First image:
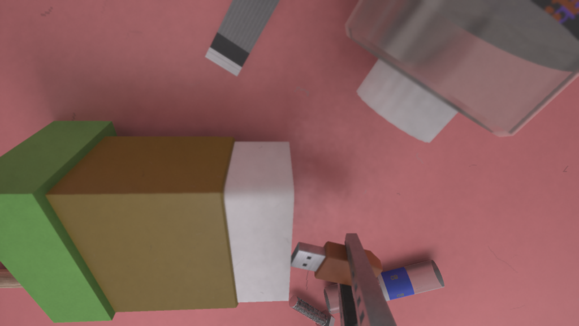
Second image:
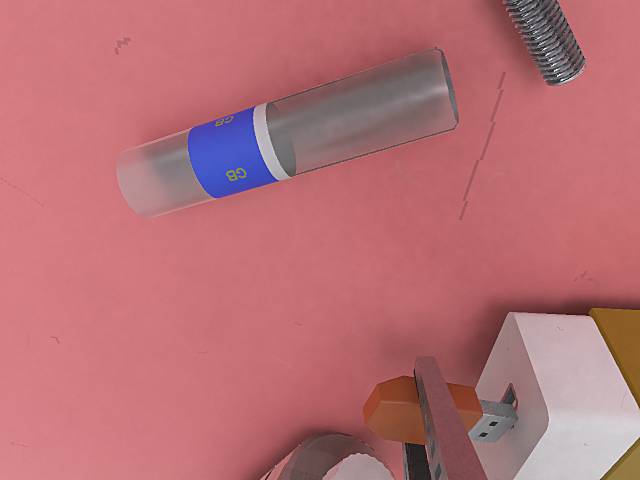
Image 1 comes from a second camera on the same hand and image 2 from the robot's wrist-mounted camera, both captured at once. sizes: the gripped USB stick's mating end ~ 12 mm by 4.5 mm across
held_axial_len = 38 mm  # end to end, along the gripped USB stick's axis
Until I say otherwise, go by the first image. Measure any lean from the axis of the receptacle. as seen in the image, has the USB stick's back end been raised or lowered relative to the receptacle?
it's been lowered.
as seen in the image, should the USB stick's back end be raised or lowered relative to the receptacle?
it should be raised.
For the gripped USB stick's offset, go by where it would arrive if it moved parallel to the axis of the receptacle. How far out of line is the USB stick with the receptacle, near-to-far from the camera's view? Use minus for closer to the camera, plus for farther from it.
-3.0 mm
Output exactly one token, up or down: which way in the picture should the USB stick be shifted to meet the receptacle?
up
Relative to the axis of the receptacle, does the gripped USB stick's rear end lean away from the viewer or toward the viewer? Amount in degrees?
10° away
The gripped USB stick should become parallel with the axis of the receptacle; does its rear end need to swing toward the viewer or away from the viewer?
toward
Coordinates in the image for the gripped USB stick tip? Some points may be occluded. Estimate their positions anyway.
[294, 254]
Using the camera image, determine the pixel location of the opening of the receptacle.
[288, 243]
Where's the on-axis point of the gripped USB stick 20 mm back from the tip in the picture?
[337, 263]
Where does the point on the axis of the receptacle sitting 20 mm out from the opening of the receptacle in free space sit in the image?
[333, 242]
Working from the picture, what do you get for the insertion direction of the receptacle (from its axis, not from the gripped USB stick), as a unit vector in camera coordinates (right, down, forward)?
[-1.00, 0.00, -0.06]
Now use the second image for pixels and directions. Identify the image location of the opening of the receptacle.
[507, 407]
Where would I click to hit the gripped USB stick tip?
[504, 424]
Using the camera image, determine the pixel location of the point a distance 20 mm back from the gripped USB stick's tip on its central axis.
[436, 414]
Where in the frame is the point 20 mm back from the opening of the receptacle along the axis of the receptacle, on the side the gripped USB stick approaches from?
[434, 403]
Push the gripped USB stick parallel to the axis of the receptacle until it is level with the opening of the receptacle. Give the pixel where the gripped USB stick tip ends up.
[513, 424]
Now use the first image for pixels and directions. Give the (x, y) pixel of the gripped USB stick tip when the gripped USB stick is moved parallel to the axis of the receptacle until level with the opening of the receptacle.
[288, 254]
